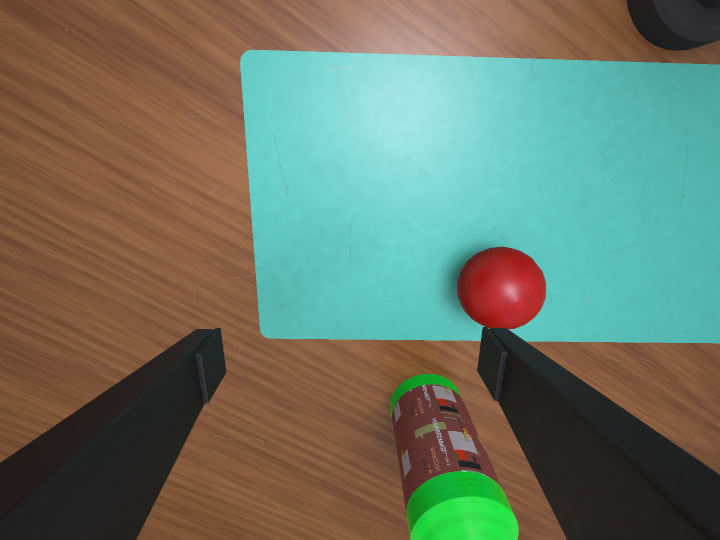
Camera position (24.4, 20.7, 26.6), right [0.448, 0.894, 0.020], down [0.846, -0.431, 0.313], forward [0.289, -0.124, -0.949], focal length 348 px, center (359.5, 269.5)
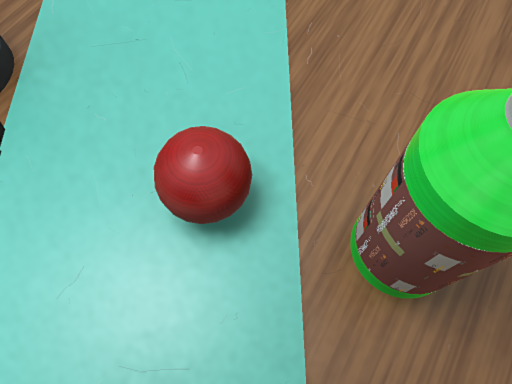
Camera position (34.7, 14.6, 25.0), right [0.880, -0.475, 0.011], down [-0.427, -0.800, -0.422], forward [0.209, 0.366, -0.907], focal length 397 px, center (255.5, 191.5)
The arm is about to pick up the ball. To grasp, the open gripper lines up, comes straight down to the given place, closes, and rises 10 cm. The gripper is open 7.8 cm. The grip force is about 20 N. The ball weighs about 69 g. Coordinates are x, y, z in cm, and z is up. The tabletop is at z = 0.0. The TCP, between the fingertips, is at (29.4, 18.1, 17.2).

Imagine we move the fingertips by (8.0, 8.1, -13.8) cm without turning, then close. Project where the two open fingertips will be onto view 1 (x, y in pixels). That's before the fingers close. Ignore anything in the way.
(450, 289) and (557, 289)

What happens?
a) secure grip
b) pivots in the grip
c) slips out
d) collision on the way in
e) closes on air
a

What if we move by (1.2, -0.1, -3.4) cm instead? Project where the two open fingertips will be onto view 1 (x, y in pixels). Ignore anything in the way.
(267, 330) and (457, 330)

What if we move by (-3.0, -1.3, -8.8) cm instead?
(230, 225) and (379, 225)
